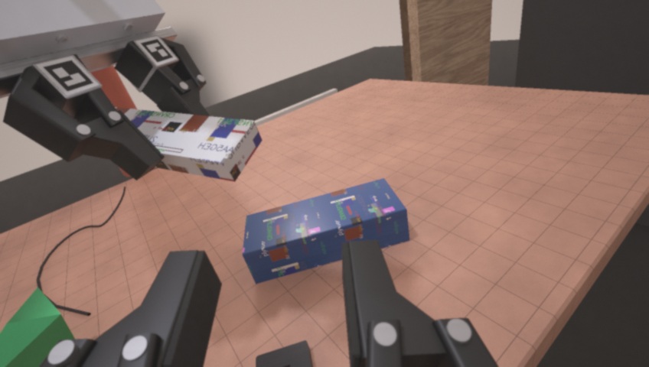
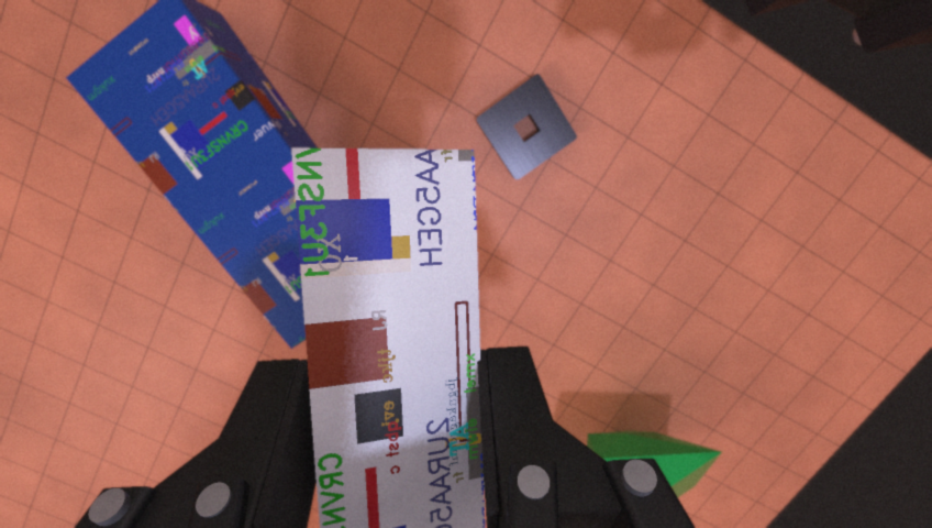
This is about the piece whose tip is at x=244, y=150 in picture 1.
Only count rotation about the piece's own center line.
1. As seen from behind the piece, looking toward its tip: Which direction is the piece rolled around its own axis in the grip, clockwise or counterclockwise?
Clockwise
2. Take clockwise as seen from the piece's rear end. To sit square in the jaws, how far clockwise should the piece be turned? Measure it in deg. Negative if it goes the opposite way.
-16
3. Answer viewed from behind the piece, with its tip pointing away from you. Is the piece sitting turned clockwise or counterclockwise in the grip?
Clockwise
